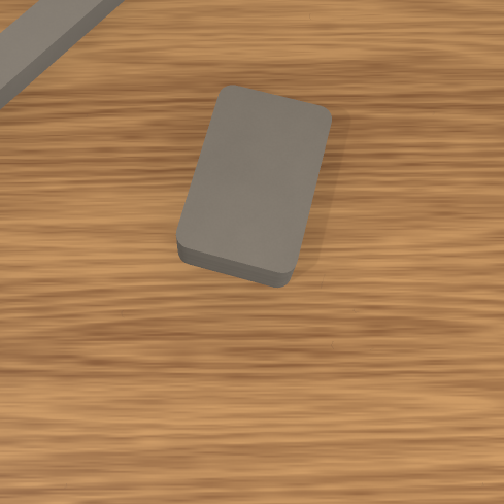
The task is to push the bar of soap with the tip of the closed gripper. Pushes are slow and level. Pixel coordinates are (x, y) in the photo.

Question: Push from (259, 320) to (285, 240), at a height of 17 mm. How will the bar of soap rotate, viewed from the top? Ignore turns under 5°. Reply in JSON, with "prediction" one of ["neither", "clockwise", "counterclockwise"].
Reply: {"prediction": "counterclockwise"}
